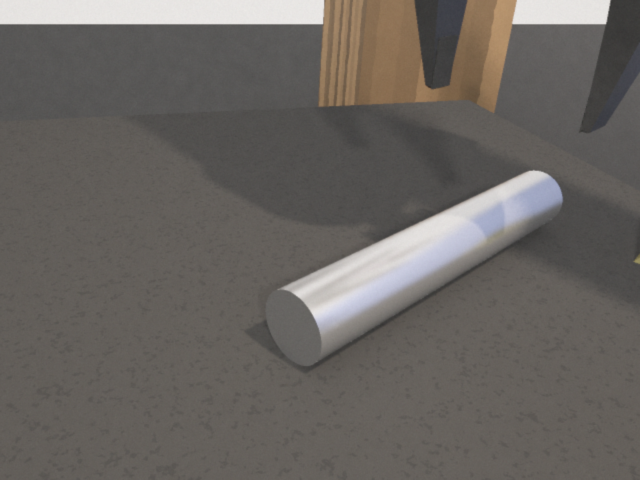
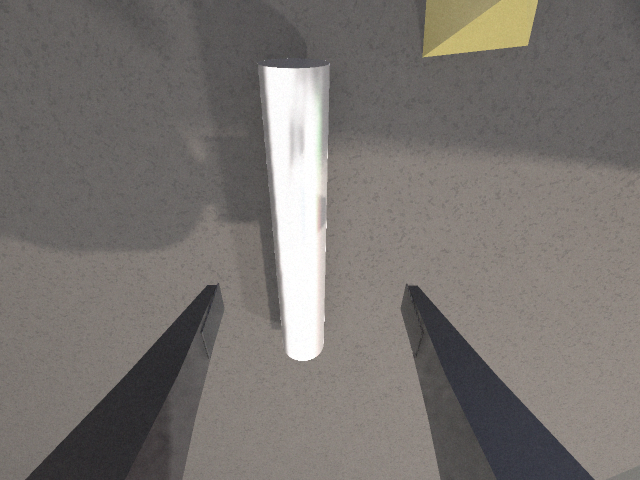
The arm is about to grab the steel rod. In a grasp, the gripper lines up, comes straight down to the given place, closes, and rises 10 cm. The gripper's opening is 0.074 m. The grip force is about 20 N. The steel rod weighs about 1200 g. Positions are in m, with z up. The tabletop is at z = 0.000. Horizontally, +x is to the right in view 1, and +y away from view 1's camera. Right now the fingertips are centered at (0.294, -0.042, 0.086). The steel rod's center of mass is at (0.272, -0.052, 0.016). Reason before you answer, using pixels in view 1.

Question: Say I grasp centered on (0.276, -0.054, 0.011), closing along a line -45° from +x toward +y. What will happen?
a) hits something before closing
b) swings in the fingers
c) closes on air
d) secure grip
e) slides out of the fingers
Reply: Open fingertips: (389, 232) and (514, 292)
Their height above the table: 0.011 m
Way in: clear.
The fingers overlap it by 0.021 m from their tips.
Width at the pads: 0.031 m
Once gripped, the pads press on it head-on.
Weight: about 1200 g
Center of mass: (439, 248), 0.001 m horizontally from the middle of where it's gripped
The pads can hold that.
Answer: d
